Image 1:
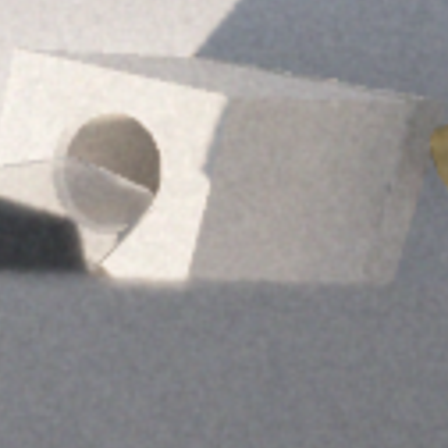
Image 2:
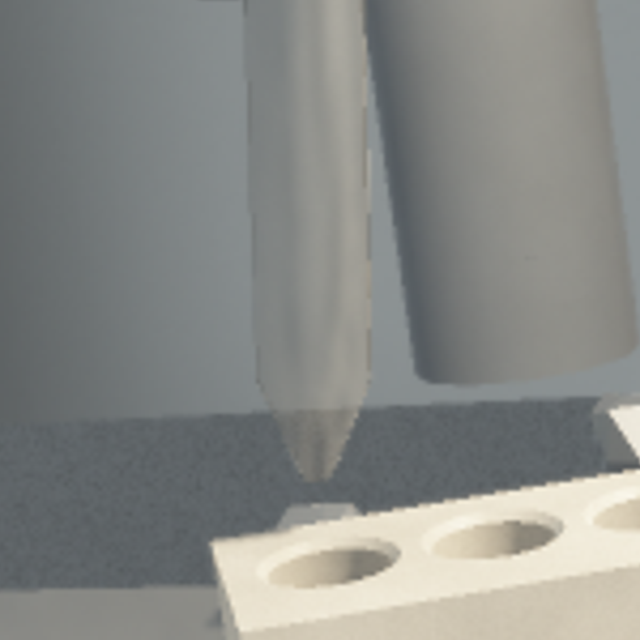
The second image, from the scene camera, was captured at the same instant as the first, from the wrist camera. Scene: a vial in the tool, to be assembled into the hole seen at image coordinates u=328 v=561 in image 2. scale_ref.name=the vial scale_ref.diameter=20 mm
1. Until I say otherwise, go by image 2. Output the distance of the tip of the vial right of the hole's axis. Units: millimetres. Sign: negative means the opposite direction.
0
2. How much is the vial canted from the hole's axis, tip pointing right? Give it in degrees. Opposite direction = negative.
-6.2
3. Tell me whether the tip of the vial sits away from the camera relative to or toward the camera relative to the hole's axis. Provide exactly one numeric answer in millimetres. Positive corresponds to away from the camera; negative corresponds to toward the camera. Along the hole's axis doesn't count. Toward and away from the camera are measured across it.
16
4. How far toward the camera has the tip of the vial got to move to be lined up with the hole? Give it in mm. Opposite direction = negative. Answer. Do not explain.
16
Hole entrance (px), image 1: x=105, y=169
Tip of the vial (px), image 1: x=142, y=201
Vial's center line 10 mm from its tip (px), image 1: x=102, y=209
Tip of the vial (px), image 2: x=316, y=477
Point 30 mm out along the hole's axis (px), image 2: x=305, y=394
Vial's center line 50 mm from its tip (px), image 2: x=309, y=194
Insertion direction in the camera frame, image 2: [0.12, 0.92, 0.36]
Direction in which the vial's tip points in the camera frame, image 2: [0.01, 0.93, 0.36]
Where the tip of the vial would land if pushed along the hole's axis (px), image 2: x=324, y=531
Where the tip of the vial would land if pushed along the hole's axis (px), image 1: x=179, y=200
